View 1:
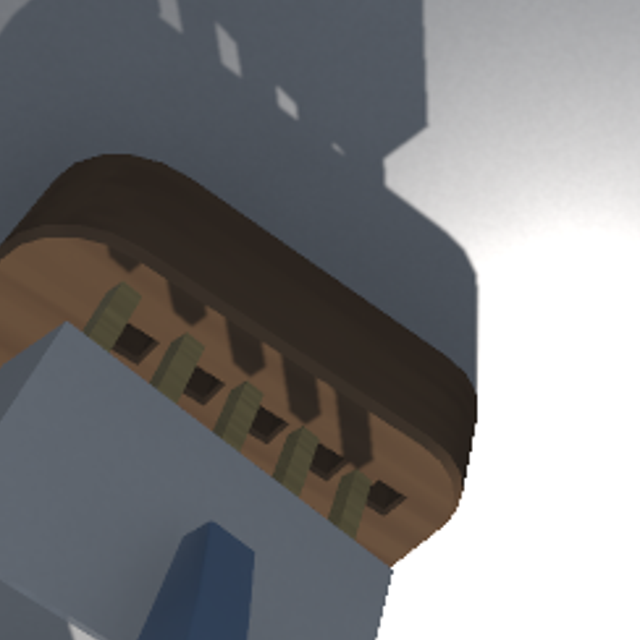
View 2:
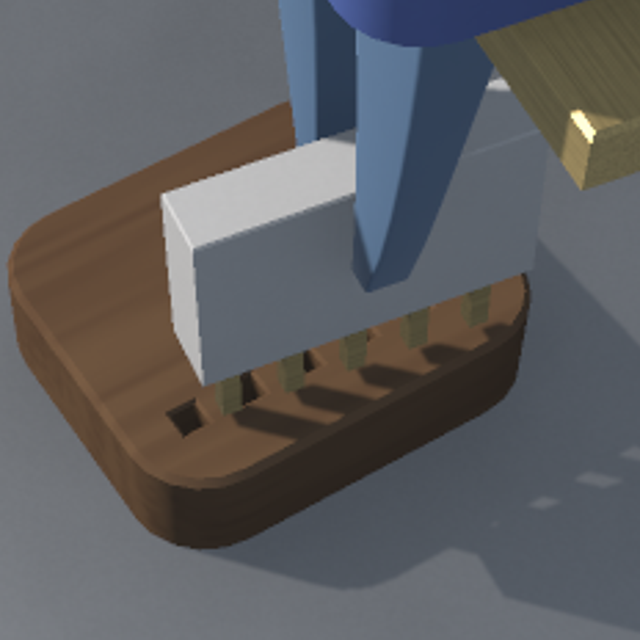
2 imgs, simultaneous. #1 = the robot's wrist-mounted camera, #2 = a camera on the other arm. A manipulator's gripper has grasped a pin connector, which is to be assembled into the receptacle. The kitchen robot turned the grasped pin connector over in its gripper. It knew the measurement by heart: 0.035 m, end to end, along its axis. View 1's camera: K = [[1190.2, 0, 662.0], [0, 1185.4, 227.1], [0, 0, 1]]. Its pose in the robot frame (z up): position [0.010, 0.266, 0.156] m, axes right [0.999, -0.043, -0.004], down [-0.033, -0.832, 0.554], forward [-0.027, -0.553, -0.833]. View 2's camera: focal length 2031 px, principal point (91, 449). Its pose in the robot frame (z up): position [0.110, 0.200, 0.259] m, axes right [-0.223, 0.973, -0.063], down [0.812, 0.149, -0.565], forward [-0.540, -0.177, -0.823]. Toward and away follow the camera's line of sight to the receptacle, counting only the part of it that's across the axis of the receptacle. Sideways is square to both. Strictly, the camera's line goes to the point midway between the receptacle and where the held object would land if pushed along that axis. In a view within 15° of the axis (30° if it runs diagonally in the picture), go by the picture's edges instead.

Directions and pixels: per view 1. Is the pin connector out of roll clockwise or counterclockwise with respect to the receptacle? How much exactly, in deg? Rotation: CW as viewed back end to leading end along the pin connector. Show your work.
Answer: Across its leading end, its midline runs from (115, 286) to (364, 485)
Matched to the receptacle, that would run from (98, 300) to (381, 473)
So it's rolled about 9° clockwise
So: 9° clockwise
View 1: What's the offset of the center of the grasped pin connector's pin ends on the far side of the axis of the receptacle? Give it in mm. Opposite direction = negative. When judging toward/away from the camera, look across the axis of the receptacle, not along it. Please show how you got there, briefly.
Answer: View 1: leading end at (247, 392), receptacle at (261, 423)
View 2: leading end at (352, 361), receptacle at (302, 359)
Let g be the gap along the axis, d the offset away from view 1's camera, and s the offset to the right in view 1
s ≈ -2.6 mm
In view 1 it looks -2.6 mm out along the axis: 0.72 g + 0.69 d + 0.01 s = -2.6
In view 2 it looks 5.9 mm across the axis (right is positive): -0.8 d - 0.6 s = 5.9
Solving: g = 1.6 mm, d = -5.4 mm
So: -5.4
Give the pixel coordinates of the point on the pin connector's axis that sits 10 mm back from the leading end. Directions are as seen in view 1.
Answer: (216, 463)
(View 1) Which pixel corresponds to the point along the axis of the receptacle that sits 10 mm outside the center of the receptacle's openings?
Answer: (233, 492)
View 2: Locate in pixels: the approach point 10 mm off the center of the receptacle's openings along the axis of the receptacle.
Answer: (304, 308)
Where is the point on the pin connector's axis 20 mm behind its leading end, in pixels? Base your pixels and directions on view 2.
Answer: (354, 250)
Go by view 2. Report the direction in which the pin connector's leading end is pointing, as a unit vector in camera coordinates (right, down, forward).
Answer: [0.09, 0.58, 0.81]
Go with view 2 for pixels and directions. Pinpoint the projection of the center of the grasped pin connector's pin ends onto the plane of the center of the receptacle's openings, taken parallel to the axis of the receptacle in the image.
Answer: (351, 369)
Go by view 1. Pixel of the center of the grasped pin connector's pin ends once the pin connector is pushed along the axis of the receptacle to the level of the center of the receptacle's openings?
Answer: (252, 381)
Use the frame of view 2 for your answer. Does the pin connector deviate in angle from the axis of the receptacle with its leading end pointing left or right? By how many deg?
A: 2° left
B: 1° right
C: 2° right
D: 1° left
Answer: C
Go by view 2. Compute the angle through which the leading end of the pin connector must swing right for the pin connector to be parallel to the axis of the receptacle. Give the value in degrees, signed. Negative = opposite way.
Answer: -2
